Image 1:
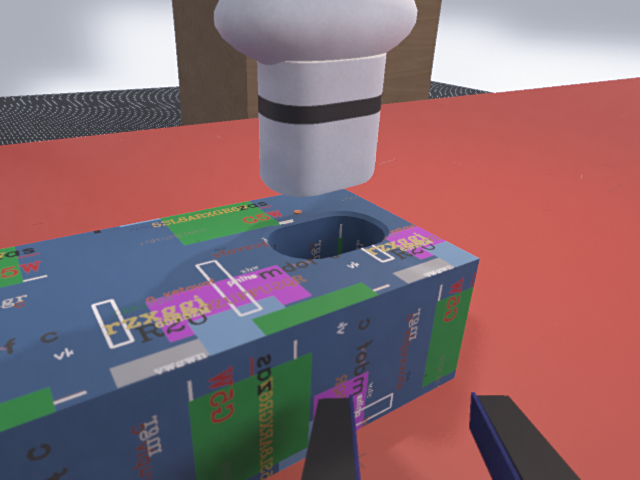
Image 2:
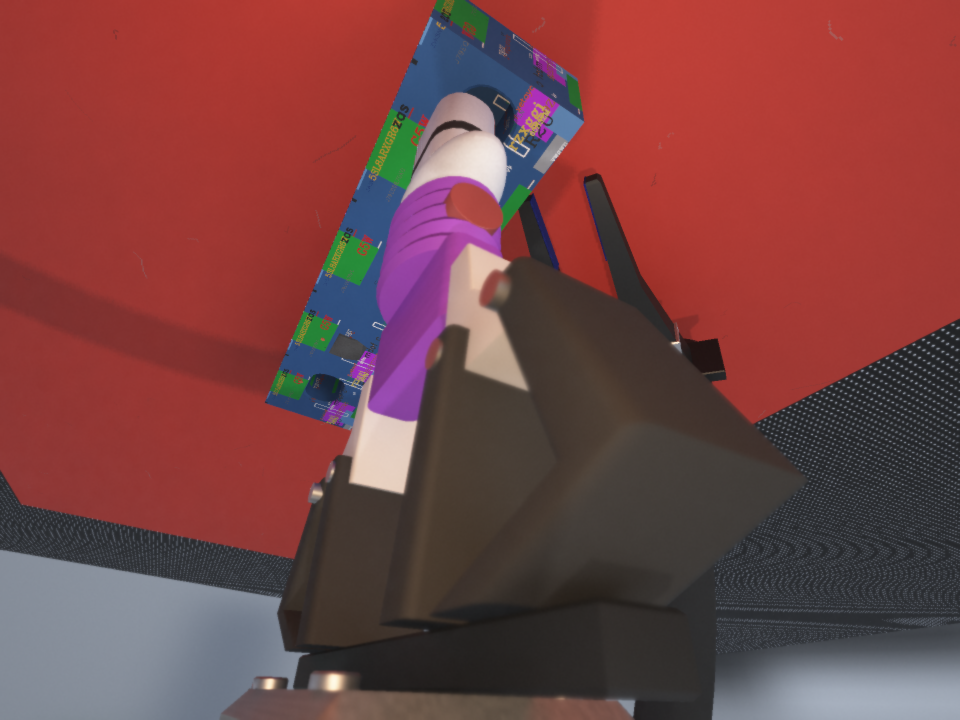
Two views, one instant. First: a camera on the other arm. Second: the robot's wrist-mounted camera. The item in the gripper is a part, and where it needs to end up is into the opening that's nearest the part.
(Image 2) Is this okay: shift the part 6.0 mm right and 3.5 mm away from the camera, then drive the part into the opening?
Not yet. Tilt the part's rear end 2° left and 4° toward the camera, pivoting on its tip. Then make that move, and guide it straight in.
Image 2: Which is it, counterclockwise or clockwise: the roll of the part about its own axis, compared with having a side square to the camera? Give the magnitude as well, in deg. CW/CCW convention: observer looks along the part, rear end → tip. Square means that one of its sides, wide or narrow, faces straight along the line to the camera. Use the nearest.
Clockwise, 21°
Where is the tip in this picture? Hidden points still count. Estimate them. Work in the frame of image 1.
(318, 176)
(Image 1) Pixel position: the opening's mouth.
(327, 232)
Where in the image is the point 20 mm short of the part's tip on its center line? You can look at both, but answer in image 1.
(321, 89)
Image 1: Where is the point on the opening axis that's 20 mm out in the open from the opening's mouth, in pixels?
(332, 148)
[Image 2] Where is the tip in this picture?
(455, 136)
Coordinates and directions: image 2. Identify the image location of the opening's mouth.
(475, 133)
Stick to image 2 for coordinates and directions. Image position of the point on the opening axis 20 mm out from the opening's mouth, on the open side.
(470, 165)
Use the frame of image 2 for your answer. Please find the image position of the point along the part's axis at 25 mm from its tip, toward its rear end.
(449, 186)
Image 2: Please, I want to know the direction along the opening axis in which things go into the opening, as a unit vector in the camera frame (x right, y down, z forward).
[0.06, -0.77, 0.64]
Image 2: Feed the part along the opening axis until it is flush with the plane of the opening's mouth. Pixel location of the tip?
(458, 118)
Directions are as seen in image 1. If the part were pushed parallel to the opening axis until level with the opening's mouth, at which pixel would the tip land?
(316, 220)
